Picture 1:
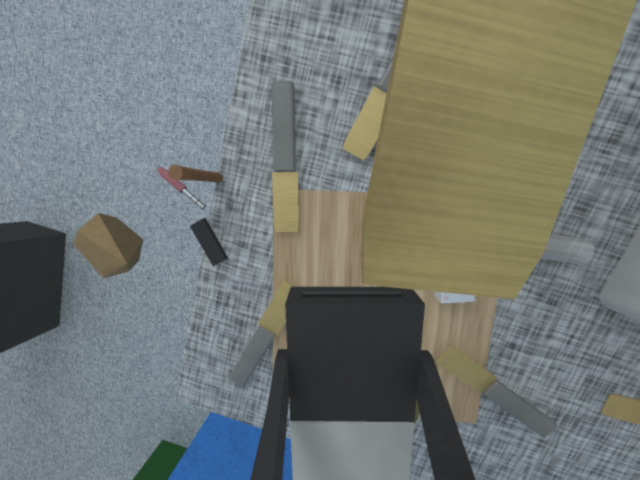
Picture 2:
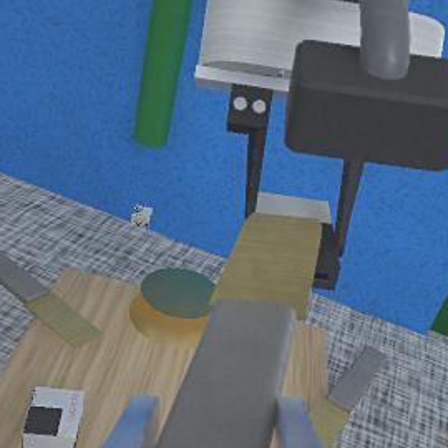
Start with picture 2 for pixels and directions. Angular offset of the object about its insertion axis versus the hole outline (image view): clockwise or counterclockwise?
counterclockwise
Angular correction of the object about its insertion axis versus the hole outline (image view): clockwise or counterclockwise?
clockwise
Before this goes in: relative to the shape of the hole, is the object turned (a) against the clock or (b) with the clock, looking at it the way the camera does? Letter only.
a
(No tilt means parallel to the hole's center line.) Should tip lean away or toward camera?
toward
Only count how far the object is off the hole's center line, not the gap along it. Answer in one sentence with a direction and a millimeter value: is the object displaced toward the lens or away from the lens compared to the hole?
It is displaced 34.6 mm toward the lens.
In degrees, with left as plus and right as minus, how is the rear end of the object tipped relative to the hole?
+9°
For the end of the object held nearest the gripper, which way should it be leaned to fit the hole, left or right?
right
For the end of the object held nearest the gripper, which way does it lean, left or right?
left
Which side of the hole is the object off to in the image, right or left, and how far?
Left, 1.5 mm
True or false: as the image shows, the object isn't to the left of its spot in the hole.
False
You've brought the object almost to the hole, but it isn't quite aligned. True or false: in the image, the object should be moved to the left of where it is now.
False
